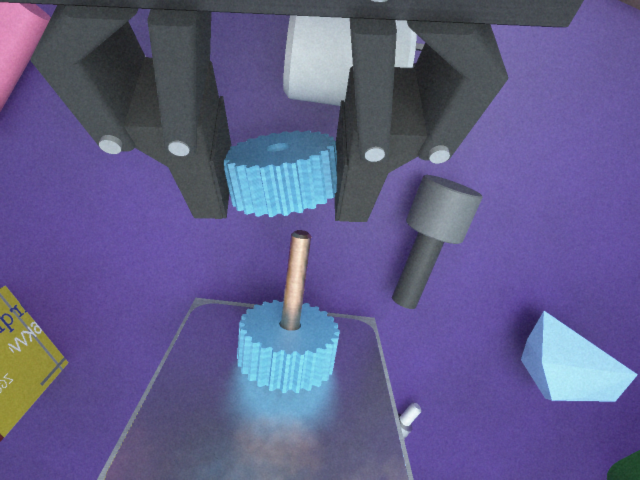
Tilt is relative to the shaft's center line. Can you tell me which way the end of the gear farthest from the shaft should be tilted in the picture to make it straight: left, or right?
Right

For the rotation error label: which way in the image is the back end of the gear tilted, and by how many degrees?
Left, 14°

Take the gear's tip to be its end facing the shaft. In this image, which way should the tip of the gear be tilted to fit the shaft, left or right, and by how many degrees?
Left, 14 degrees

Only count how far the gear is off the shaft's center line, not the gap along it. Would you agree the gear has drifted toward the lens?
No

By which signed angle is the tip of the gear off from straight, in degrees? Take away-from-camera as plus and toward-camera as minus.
+8°

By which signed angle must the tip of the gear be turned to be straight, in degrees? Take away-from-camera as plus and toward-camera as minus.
-8°

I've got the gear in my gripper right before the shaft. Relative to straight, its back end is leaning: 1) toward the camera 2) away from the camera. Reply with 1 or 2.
1

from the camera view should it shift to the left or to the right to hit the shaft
to the right
